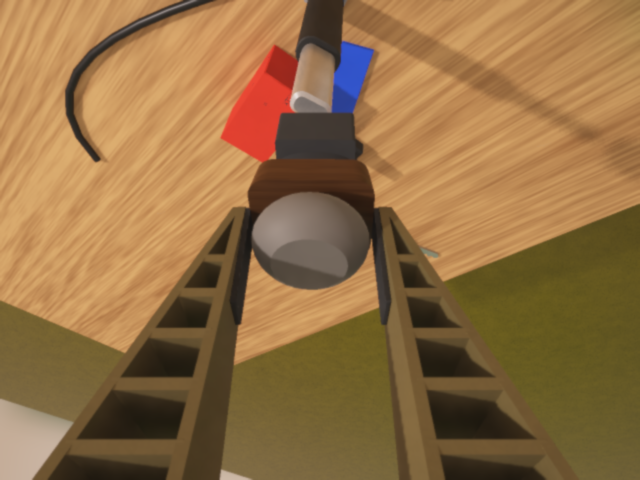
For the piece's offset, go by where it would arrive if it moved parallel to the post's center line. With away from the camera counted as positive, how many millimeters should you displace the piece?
-1.4 mm
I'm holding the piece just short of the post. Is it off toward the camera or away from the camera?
It's off away from the camera.
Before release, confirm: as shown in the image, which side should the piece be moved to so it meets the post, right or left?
Left
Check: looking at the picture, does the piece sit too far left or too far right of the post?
Too far right
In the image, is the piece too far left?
No
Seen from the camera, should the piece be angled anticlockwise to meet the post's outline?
No
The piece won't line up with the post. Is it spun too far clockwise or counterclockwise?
It's spun 29° too far counterclockwise.
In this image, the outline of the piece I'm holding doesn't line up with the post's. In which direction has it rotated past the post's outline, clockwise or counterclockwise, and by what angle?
Counterclockwise, 29°.
